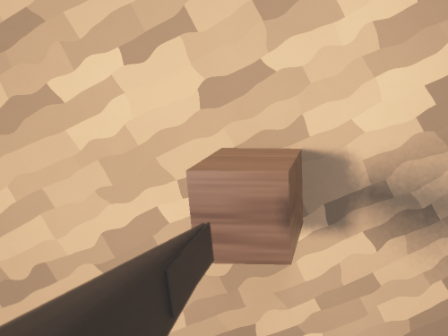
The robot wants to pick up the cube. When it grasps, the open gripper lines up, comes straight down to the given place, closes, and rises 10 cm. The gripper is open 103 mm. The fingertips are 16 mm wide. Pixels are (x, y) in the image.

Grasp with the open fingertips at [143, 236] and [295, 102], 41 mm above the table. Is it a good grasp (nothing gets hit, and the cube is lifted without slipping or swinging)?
No
